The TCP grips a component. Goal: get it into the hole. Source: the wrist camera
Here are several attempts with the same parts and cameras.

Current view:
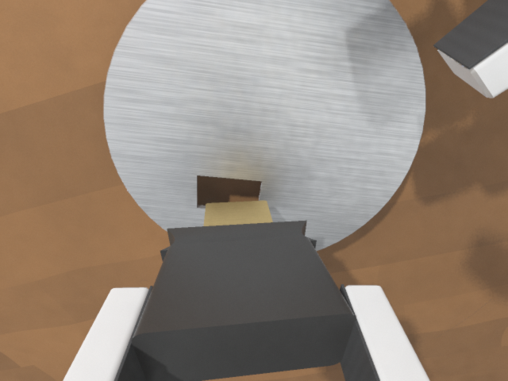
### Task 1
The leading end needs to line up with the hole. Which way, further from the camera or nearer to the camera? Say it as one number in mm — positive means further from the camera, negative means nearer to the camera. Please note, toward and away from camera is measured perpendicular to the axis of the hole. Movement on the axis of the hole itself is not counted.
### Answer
-6.1

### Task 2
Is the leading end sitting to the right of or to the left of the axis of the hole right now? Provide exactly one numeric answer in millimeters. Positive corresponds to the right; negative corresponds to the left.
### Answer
+5.1

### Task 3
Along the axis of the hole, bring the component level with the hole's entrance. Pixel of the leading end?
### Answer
(237, 205)

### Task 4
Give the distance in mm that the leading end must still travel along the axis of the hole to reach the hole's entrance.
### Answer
8.4 mm

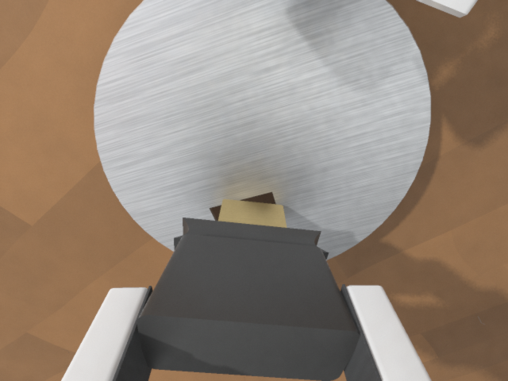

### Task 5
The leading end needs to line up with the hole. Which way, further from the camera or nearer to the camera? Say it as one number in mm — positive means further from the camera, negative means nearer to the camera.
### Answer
+0.9

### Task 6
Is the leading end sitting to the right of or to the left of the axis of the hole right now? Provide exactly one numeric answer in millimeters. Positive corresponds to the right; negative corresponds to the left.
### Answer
+2.5

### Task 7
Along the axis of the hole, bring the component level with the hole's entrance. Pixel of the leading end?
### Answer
(251, 214)

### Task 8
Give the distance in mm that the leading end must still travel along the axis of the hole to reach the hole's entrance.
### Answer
0.8 mm

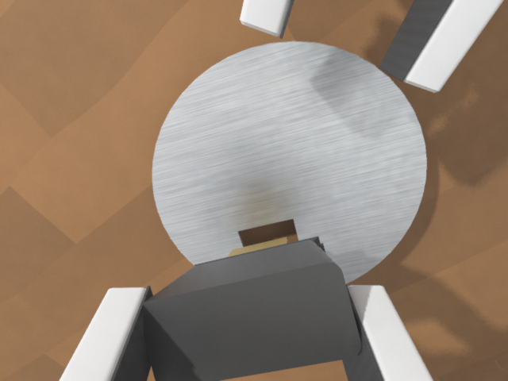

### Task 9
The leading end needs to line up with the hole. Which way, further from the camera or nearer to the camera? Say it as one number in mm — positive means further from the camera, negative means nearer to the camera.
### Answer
-2.0

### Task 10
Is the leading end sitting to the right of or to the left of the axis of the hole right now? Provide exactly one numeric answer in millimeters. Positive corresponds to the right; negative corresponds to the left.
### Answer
-3.7

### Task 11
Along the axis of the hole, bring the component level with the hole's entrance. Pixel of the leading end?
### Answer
(263, 242)

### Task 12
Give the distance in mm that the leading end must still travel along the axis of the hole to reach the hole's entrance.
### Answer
14.2 mm
